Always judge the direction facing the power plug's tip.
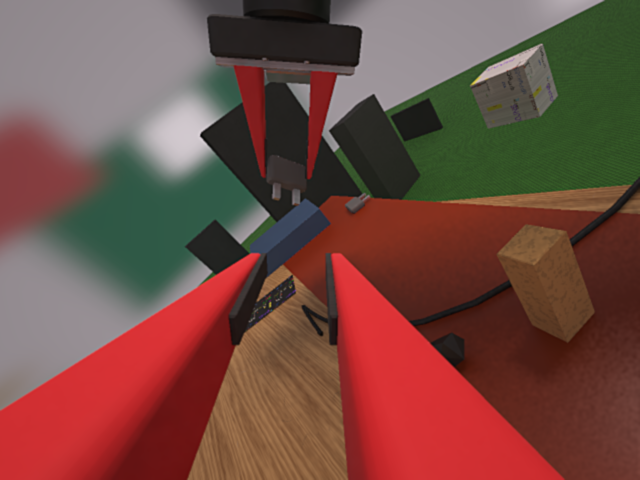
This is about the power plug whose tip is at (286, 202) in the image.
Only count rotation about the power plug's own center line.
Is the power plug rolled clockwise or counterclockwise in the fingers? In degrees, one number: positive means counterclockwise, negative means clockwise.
-29
